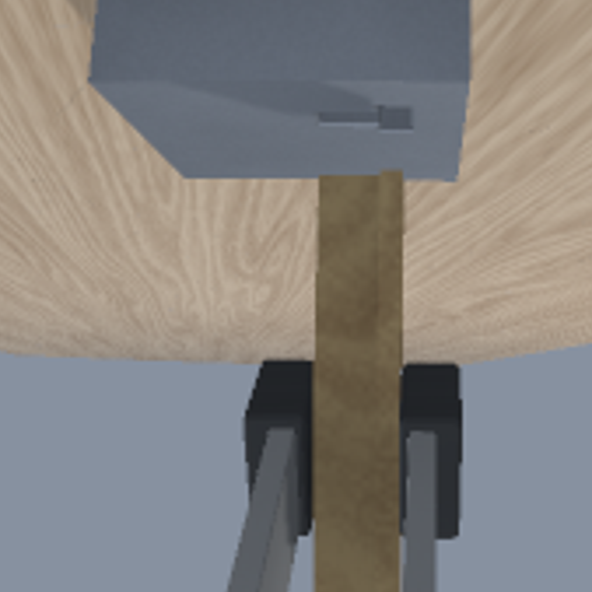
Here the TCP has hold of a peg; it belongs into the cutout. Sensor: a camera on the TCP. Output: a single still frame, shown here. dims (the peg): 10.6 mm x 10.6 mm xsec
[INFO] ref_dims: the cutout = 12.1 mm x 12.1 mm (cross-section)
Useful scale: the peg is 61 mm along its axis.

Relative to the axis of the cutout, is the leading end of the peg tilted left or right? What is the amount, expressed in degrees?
0°

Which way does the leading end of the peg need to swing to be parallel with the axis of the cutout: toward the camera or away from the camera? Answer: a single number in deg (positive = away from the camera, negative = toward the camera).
0

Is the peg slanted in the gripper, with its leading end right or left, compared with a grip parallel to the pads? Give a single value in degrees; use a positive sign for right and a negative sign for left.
0

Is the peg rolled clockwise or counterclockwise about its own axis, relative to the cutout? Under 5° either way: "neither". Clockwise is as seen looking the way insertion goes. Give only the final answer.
neither

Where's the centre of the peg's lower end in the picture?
(362, 179)

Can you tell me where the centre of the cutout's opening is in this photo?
(365, 119)

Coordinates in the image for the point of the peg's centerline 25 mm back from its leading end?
(358, 376)

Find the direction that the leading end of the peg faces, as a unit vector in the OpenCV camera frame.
[0.01, -0.99, 0.10]

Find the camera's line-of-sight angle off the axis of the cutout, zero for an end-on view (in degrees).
75

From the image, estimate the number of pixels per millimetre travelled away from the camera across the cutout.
2.1

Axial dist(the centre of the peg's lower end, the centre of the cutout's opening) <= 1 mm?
no

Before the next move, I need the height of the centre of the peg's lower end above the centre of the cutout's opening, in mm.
7.9

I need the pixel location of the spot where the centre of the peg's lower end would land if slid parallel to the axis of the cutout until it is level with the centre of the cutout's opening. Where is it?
(364, 119)
